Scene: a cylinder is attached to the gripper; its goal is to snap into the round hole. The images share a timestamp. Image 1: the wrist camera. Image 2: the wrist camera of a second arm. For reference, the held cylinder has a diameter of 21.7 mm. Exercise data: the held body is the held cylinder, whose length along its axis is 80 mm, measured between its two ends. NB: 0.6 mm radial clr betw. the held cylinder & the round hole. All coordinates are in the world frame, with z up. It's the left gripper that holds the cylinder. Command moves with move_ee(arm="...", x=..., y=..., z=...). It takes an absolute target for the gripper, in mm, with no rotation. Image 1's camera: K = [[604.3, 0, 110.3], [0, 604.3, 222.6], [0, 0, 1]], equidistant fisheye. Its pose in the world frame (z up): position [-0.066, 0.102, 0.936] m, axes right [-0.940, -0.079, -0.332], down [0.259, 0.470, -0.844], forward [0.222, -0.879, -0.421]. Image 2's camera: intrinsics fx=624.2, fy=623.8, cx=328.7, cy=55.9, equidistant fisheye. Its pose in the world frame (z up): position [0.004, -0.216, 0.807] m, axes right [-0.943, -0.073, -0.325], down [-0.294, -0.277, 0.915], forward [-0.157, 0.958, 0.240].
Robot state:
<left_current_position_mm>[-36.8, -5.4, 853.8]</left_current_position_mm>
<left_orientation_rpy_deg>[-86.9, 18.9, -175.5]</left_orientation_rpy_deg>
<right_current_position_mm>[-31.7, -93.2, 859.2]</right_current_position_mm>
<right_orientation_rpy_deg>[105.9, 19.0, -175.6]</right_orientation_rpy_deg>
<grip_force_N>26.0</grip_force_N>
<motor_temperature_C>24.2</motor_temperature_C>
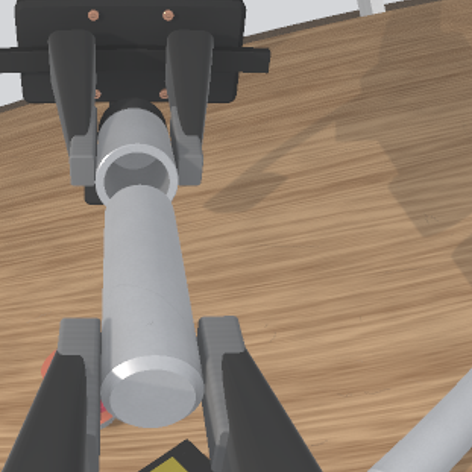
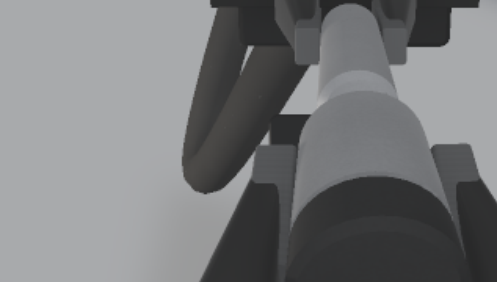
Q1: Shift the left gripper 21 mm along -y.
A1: move_ee(arm="left", x=-36.8, y=-26.4, z=853.8)
